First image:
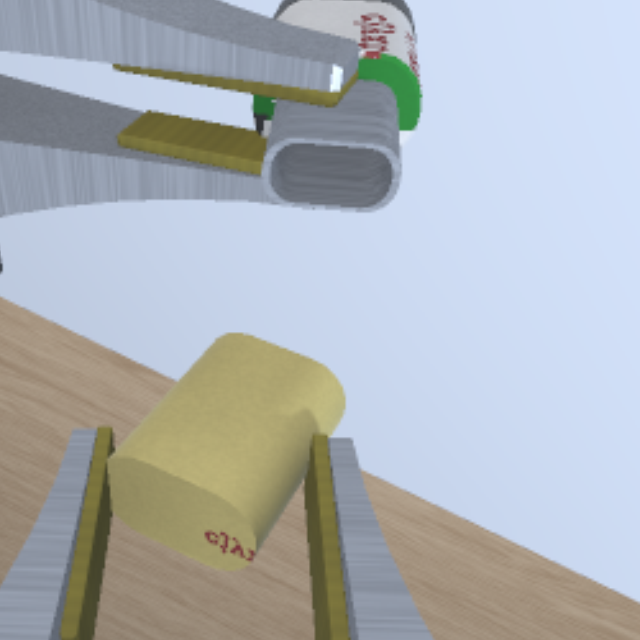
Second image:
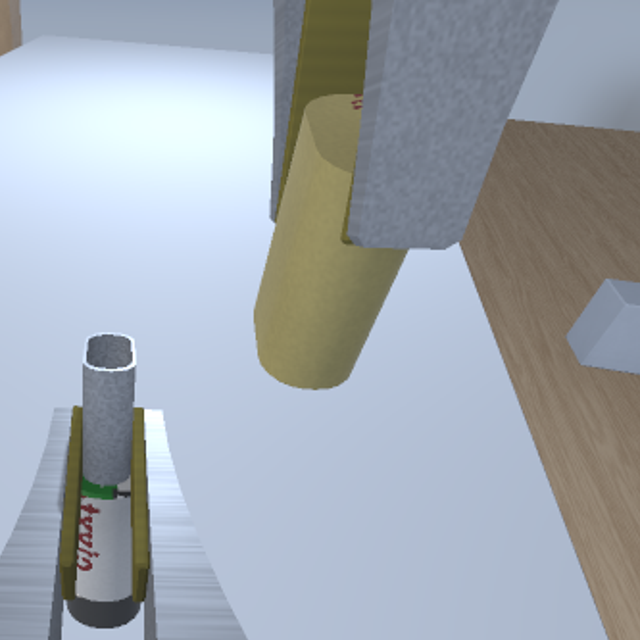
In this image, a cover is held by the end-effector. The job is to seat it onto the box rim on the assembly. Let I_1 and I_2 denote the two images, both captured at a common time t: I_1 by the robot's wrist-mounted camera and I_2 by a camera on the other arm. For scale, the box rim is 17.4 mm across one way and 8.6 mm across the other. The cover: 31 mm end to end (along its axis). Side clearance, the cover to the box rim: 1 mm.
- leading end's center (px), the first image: (274, 383)
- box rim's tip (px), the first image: (330, 176)
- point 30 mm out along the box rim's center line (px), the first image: (320, 308)
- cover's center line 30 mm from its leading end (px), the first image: (177, 510)
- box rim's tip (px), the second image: (109, 350)
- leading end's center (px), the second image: (300, 339)
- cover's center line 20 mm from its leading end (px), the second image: (341, 220)
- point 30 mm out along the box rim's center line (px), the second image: (114, 148)
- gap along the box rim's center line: 4.2 mm
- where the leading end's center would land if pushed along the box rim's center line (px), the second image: (295, 364)
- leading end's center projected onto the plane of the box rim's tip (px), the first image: (277, 367)
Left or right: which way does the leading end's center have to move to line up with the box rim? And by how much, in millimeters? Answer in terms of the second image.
left, 30.5 mm
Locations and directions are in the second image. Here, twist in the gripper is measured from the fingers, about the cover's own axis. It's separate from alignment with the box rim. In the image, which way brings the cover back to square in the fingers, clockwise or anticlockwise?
anticlockwise
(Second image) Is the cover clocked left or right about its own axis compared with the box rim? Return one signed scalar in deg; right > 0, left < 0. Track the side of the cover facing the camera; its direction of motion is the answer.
-3.8
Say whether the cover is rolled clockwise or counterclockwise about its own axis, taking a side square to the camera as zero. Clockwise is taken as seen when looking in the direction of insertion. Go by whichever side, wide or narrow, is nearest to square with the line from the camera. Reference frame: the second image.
counterclockwise
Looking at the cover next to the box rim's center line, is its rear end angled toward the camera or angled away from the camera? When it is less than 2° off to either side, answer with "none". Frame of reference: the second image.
toward
